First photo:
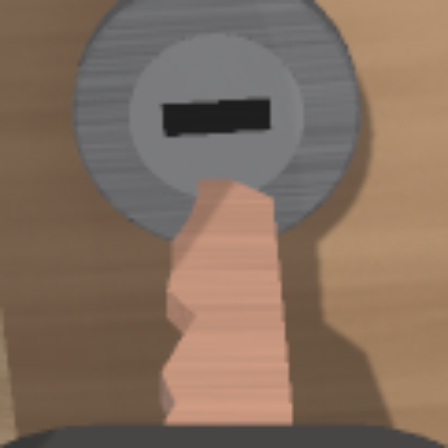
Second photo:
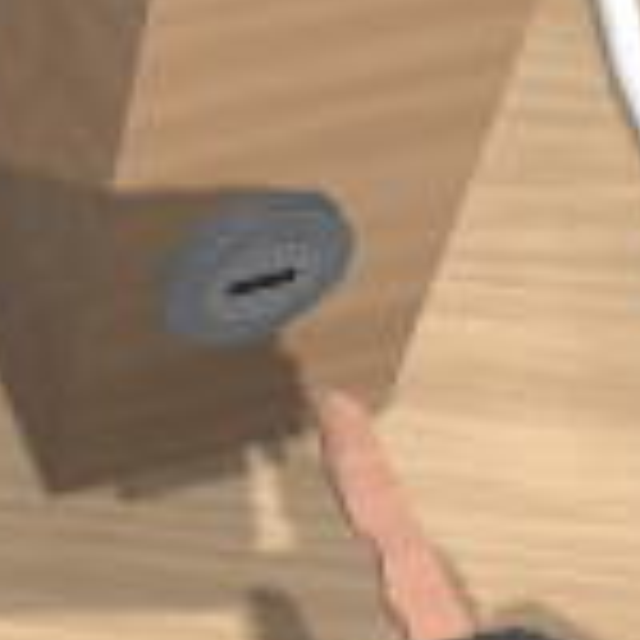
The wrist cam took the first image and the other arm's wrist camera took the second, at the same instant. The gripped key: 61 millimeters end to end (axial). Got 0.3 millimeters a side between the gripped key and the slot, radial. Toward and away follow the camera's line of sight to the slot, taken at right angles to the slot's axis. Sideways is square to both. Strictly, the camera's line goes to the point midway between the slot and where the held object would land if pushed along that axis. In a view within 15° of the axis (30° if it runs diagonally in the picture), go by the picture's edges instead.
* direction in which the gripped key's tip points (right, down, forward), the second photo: [-0.30, -0.84, 0.45]
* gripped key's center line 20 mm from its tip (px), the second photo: [387, 543]
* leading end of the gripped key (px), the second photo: [316, 393]
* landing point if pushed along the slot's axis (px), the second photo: [260, 283]
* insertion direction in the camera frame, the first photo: [0.00, -0.20, 0.98]
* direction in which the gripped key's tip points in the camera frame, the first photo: [0.00, -0.25, 0.97]
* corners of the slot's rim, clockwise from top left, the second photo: [229, 283], [298, 267], [293, 282], [225, 298]
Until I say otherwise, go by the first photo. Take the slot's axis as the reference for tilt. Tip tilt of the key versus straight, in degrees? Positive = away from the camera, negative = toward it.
-3°
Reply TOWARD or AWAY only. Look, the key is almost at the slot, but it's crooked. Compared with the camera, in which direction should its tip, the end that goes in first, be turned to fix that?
AWAY
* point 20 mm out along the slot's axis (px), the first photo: [218, 214]
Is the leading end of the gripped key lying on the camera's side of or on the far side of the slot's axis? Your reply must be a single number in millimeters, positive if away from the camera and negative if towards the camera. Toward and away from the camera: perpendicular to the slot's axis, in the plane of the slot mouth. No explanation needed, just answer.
0.0
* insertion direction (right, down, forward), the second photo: [-0.30, -0.82, 0.49]
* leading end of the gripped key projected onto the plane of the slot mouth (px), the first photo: [214, 117]
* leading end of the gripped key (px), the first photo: [215, 193]
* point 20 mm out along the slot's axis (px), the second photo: [331, 420]
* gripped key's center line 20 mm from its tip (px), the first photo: [218, 329]
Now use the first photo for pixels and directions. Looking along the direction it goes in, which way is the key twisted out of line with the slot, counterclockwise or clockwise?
It's twisted 4° clockwise out of line.
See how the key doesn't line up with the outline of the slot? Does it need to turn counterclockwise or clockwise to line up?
counterclockwise
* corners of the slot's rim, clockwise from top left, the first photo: [161, 104], [269, 97], [271, 129], [164, 136]
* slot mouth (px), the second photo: [261, 282]
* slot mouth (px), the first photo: [216, 117]
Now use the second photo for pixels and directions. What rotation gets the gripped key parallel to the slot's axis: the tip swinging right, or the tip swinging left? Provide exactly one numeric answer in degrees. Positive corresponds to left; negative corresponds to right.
1
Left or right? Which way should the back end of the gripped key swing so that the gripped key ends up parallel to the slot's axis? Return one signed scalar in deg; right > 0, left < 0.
1
